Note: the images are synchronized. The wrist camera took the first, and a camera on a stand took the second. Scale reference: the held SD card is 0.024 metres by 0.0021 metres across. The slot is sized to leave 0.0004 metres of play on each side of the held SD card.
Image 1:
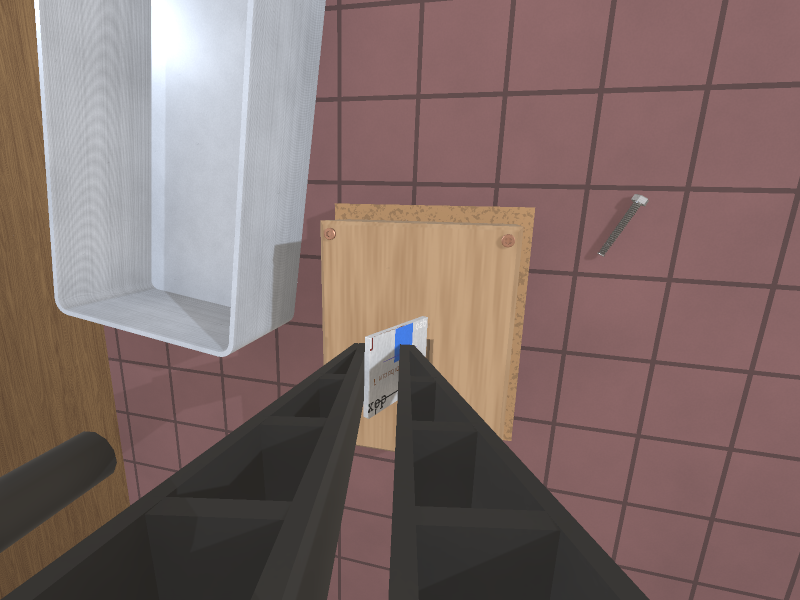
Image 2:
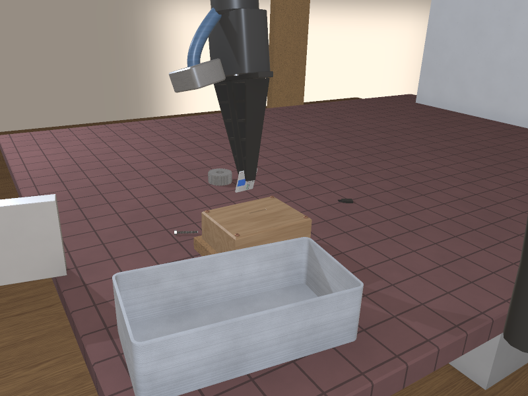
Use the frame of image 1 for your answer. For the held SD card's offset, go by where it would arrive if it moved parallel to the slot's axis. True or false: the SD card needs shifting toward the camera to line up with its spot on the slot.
False
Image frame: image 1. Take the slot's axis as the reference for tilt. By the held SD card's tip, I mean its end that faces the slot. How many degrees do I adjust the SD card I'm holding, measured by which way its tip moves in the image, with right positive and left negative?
-21°
